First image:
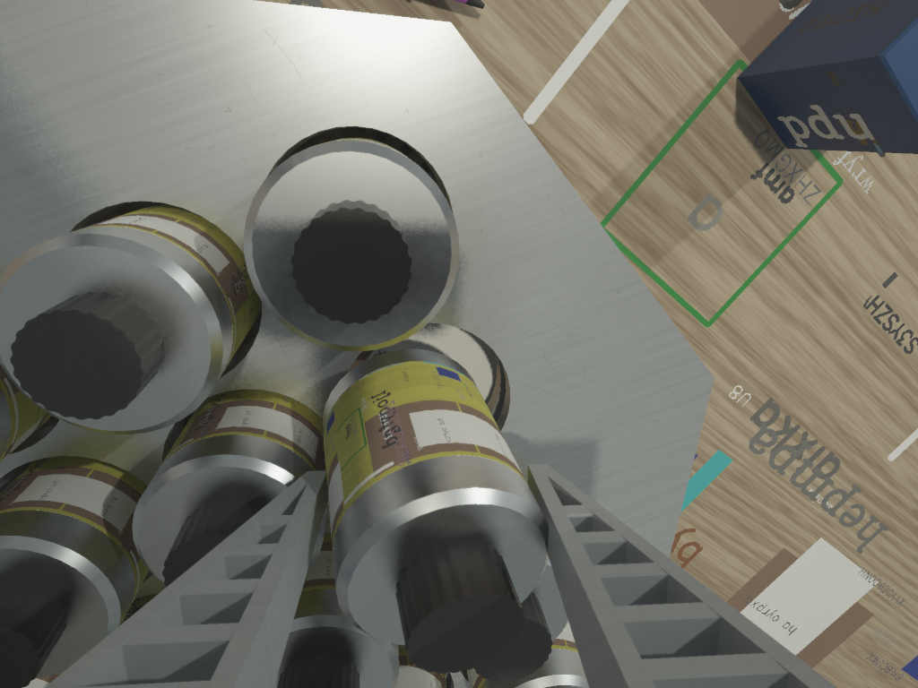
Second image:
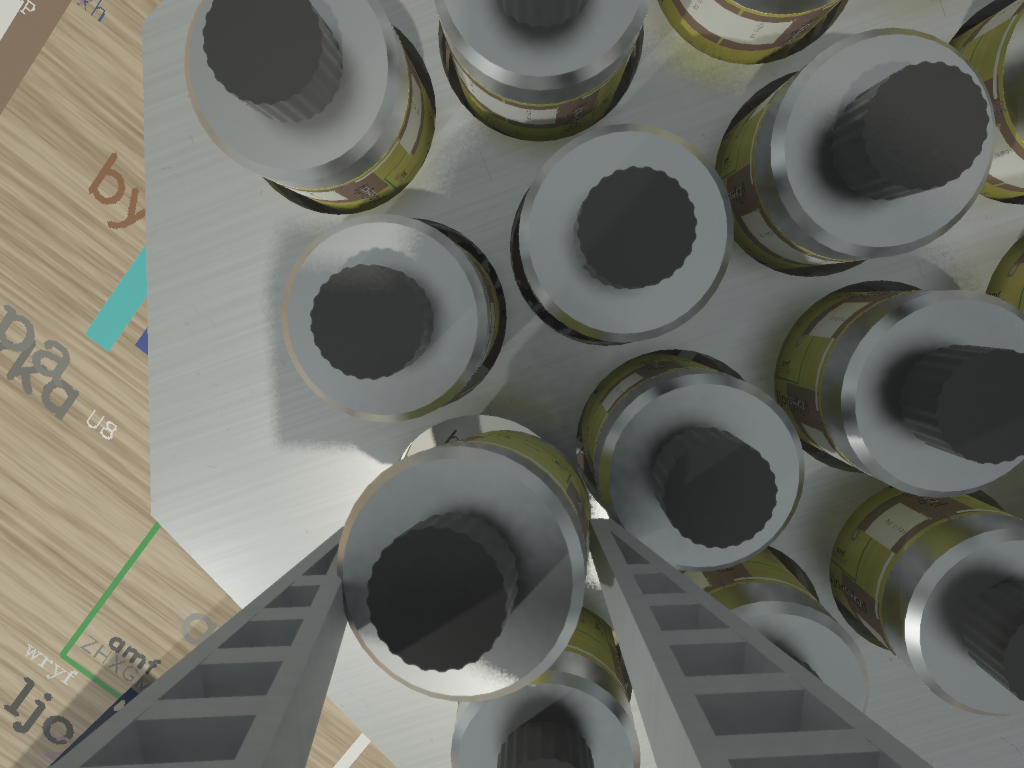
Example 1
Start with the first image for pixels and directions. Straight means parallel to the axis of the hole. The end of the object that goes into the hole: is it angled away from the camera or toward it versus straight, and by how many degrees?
Toward the camera, 9°

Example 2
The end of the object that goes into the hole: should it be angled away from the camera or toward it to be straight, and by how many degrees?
Away from the camera, 9°

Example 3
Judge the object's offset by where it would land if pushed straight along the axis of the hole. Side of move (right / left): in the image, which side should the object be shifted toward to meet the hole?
Right

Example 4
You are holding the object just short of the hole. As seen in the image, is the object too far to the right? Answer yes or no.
No

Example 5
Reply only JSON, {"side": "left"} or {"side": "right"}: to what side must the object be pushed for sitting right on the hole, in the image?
{"side": "right"}

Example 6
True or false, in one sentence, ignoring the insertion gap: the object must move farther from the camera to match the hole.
True, it must move farther from the camera.

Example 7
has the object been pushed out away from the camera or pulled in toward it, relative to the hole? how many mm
pulled in toward the camera, 1.1 mm

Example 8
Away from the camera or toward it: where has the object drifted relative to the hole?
Toward it

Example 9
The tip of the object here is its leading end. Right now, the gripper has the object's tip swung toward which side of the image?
Left
